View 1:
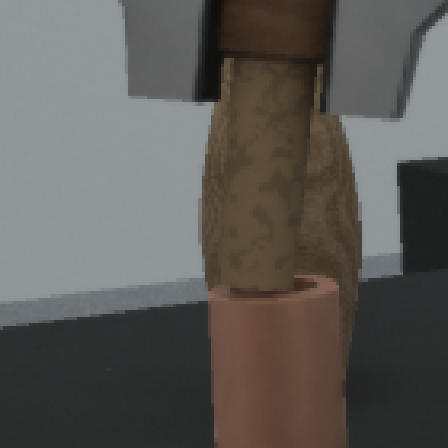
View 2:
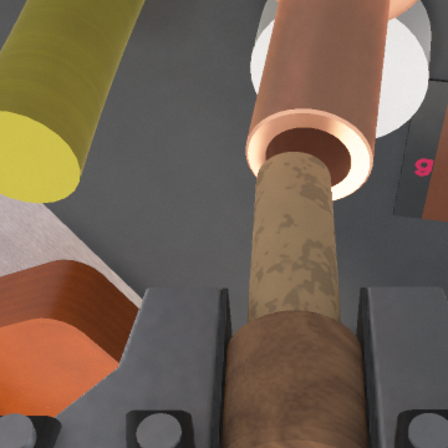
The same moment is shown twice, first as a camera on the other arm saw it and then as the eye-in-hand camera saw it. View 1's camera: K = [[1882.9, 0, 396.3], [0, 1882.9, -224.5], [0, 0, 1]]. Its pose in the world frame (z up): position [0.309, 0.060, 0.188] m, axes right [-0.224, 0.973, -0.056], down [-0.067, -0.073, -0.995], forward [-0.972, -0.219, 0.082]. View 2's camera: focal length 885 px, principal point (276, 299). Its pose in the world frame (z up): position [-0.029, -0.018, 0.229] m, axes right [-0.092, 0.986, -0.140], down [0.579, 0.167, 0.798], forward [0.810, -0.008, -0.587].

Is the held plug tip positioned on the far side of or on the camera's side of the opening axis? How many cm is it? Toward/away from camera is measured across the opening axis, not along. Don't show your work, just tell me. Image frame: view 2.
far side, 0.4 cm

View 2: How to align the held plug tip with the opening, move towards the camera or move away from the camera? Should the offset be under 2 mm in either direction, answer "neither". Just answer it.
towards

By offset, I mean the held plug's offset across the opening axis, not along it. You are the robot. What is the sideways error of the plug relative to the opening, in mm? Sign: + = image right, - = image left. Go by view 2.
-2 mm

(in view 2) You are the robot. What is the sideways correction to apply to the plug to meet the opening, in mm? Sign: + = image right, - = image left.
+2 mm

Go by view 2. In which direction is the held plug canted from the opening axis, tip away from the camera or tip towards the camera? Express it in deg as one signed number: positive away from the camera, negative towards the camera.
5.5

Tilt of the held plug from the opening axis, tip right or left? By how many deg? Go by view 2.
left, 6.9°

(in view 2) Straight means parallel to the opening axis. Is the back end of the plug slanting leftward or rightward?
It slants rightward.
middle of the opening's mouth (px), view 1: (273, 286)
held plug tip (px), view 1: (254, 285)
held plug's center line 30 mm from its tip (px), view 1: (275, 60)
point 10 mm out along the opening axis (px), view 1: (269, 212)
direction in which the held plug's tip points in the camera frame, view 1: [-0.08, 0.99, -0.15]
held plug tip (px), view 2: (293, 180)
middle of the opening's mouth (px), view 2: (308, 160)
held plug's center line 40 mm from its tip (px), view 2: (294, 419)
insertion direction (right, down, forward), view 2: [0.14, -0.80, 0.59]
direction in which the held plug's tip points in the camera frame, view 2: [0.01, -0.75, 0.66]
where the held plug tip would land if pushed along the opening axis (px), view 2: (294, 176)
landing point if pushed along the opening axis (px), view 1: (254, 292)
